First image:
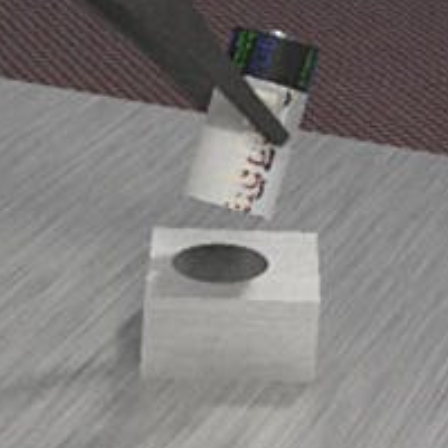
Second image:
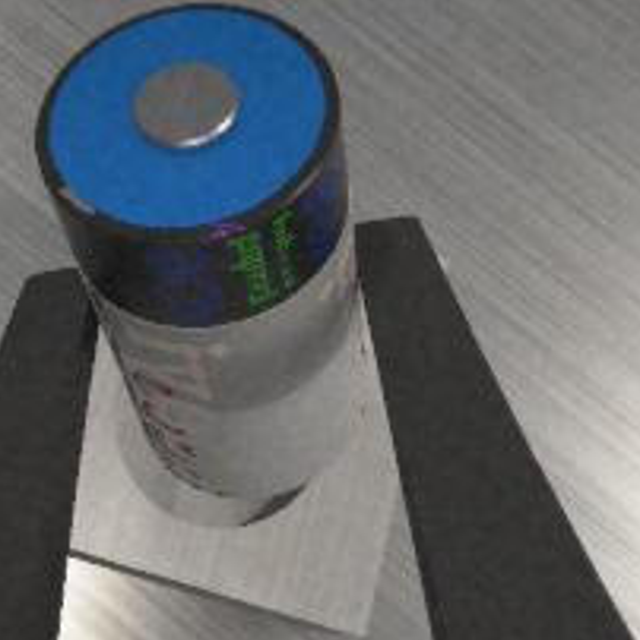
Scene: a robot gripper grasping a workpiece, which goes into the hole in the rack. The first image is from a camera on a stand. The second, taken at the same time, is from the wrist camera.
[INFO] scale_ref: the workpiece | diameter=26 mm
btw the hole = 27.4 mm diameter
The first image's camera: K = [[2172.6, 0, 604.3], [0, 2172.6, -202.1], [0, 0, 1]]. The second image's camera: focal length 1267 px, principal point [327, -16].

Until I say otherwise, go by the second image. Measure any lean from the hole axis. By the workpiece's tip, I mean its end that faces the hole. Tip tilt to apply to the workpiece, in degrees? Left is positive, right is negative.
+17°

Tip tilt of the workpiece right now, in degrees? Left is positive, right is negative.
-17°

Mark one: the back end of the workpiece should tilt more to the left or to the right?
right

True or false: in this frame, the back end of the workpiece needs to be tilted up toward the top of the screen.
False

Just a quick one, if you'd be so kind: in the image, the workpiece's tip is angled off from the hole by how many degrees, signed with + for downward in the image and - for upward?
+18°
